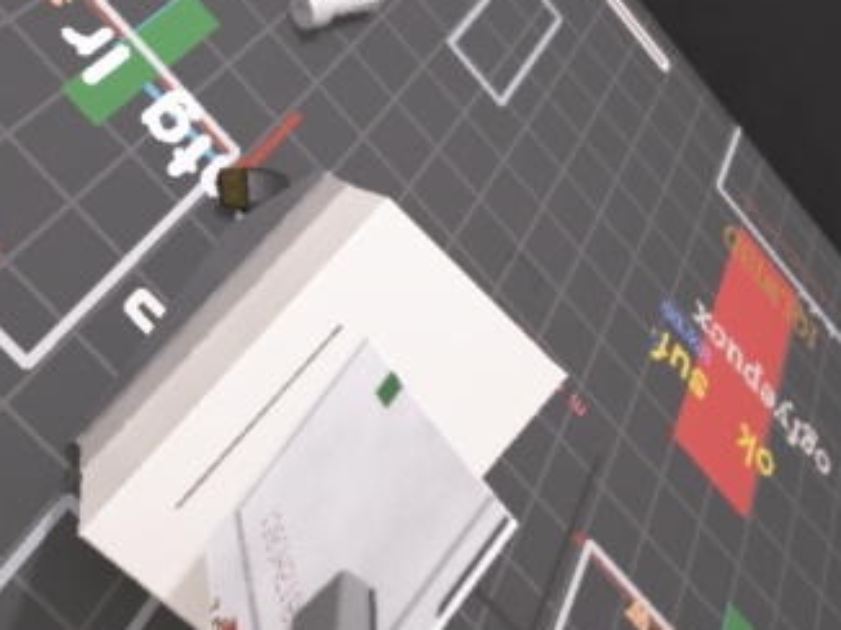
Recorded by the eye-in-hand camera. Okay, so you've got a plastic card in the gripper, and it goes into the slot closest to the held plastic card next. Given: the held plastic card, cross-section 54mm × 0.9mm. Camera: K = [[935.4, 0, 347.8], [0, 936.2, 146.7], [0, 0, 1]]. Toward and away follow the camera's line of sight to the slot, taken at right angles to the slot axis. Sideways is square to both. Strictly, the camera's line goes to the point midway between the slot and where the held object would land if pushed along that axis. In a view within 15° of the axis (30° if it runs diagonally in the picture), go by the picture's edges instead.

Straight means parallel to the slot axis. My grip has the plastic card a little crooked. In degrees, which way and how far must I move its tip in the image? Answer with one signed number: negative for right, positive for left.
4°
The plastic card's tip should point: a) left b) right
a
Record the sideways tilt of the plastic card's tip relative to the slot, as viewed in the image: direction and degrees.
Right, 4°
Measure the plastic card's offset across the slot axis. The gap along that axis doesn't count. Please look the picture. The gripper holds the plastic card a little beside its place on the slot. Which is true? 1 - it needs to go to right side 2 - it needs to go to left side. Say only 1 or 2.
2
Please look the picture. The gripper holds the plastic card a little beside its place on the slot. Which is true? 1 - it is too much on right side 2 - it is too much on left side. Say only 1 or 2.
1
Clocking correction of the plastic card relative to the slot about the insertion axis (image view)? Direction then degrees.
CW 6 deg
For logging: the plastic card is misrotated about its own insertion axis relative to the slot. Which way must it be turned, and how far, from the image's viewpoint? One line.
clockwise 6 degrees
